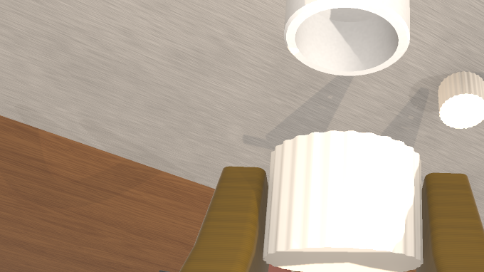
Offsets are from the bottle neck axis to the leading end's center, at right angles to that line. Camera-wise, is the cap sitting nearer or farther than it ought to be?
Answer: farther
